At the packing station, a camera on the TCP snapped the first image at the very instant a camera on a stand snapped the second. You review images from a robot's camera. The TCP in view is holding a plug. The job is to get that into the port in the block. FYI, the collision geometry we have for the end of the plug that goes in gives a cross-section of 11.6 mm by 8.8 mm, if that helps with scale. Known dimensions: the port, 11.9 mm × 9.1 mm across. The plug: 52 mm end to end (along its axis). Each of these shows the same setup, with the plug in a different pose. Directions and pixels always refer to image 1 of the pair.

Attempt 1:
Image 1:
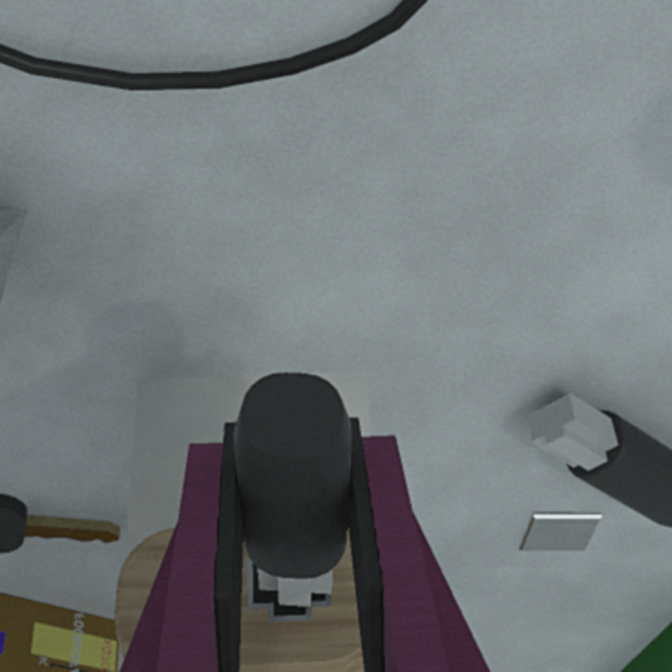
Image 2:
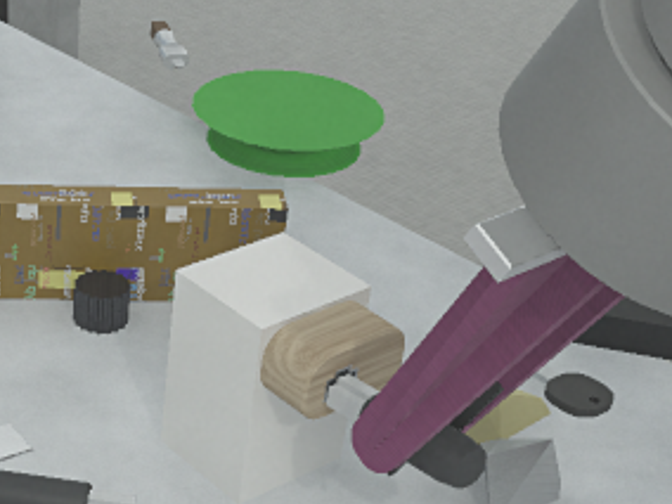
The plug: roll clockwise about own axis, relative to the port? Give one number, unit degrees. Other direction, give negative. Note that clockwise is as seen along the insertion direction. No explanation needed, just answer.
6
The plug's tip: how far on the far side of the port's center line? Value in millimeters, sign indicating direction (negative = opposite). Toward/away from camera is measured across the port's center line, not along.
0.9
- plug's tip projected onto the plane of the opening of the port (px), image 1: (297, 576)

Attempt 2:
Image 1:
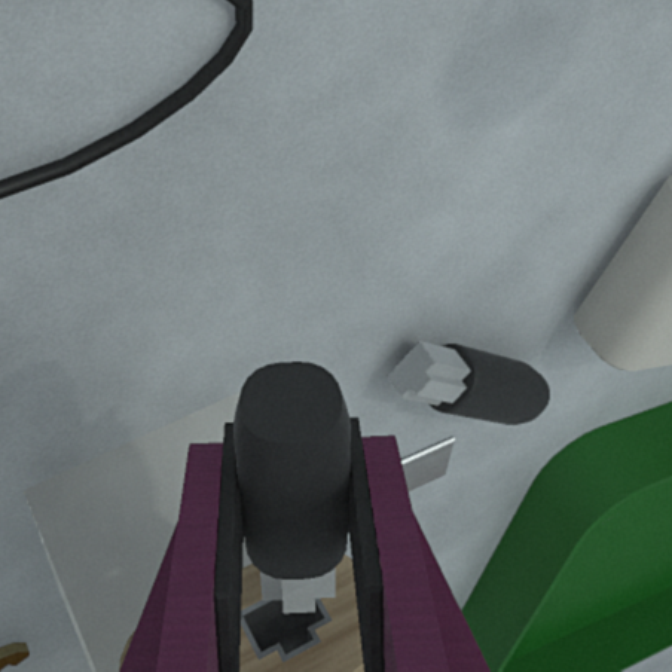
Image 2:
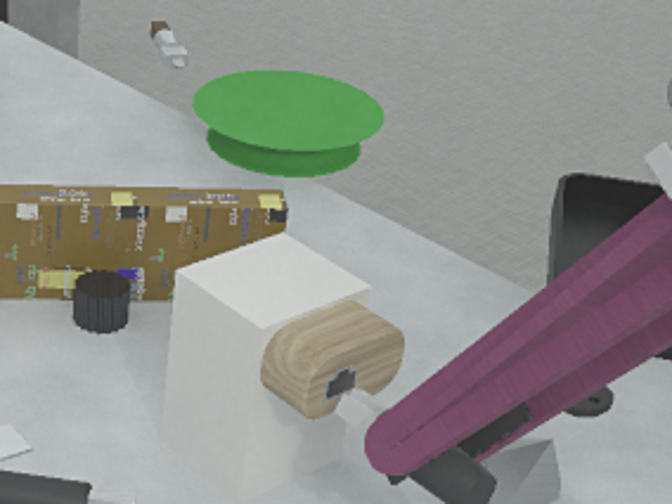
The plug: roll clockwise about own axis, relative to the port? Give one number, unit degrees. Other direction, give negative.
26
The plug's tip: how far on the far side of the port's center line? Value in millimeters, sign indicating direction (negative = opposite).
2.7
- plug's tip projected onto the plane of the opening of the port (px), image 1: (298, 600)
